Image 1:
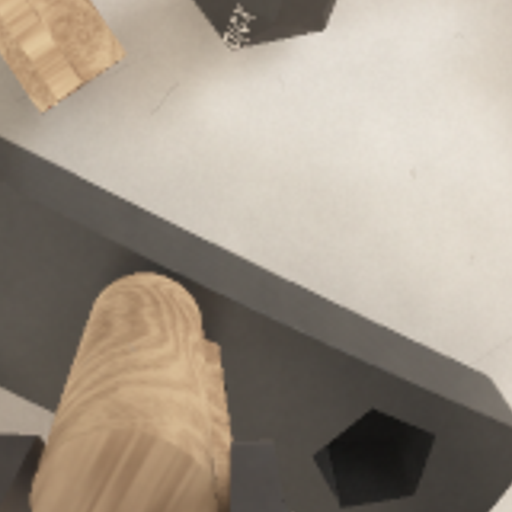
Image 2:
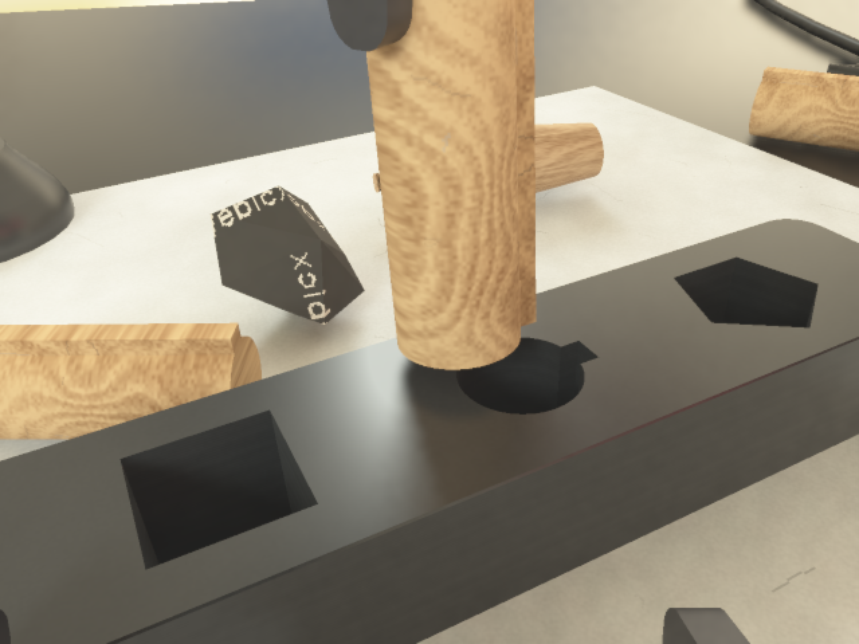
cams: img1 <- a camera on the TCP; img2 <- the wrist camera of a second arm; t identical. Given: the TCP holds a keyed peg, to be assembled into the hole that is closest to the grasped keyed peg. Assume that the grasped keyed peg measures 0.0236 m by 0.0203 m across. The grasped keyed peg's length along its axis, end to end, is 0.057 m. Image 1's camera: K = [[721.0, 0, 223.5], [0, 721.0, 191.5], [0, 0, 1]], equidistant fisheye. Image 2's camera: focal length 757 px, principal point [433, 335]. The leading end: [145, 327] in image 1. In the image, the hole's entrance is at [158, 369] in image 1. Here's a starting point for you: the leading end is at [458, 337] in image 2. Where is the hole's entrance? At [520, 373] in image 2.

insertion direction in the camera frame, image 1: [0.00, -0.25, 0.97]
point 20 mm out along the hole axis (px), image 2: [523, 264]
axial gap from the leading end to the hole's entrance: 4.0 mm
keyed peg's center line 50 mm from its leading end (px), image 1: [127, 474]
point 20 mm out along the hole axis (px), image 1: [148, 425]
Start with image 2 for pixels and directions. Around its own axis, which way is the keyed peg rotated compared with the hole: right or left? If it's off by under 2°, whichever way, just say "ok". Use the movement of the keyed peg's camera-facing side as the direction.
ok
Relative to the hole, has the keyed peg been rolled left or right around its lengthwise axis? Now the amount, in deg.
0°
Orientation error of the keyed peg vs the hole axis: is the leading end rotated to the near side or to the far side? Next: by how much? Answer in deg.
near side, 5°
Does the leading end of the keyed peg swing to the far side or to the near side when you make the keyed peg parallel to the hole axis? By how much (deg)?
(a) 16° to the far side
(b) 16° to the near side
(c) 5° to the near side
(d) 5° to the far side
d
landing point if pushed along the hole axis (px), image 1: [147, 318]
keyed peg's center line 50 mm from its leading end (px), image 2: [438, 9]
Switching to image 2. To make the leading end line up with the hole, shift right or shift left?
right
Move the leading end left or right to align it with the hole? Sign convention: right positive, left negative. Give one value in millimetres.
10.0
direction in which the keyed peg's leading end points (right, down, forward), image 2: [0.07, 0.87, 0.48]
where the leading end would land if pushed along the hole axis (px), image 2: [459, 356]
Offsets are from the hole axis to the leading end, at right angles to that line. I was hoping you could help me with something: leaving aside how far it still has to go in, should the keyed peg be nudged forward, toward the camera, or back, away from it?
forward
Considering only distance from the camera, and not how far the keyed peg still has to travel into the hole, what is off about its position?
It is too far from the camera
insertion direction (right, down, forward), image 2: [0.04, 0.83, 0.56]
